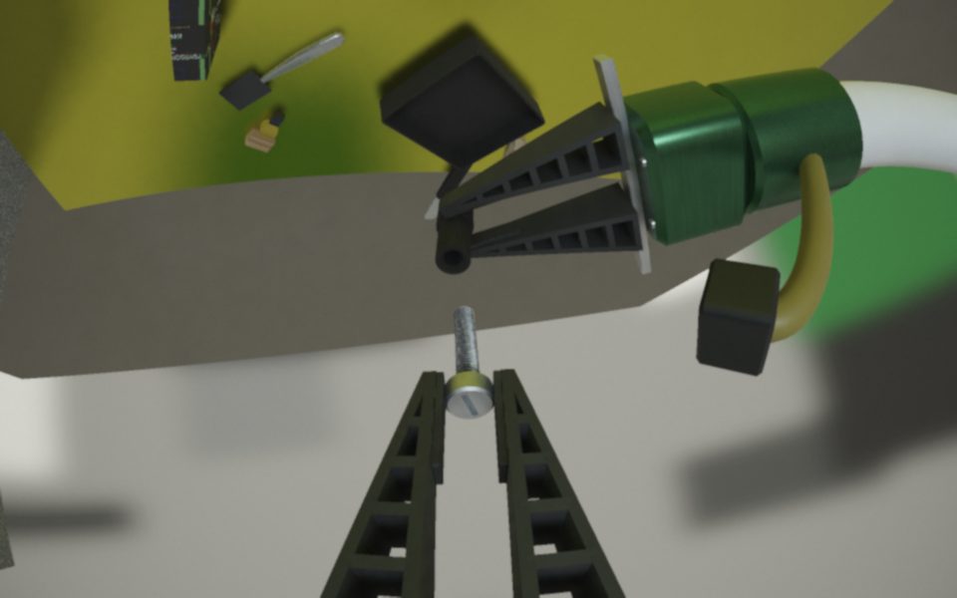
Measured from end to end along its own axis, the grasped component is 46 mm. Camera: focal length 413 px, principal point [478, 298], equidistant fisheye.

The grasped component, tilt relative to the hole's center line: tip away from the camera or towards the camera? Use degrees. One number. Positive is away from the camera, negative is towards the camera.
7
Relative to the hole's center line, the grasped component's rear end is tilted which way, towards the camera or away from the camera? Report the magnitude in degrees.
7 deg towards
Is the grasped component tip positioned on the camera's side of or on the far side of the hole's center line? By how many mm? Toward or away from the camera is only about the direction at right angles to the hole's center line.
4.6 mm to the camera's side
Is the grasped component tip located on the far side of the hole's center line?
No
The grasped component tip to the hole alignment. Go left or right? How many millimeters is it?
5.4 mm left
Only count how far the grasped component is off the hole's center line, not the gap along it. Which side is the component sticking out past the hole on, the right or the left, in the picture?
right
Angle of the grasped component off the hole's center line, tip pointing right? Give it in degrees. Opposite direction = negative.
-2
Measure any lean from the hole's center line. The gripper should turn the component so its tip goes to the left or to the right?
So the tip goes to the right.
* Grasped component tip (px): [464, 313]
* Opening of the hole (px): [453, 260]
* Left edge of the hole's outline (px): [443, 260]
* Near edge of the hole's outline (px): [453, 252]
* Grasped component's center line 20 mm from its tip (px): [466, 347]
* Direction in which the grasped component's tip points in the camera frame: [-0.06, -0.57, 0.82]
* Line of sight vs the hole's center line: 37 deg
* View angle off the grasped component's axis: 37 deg
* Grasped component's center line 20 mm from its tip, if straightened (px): [463, 353]
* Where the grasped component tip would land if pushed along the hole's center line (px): [465, 252]
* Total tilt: 8 deg
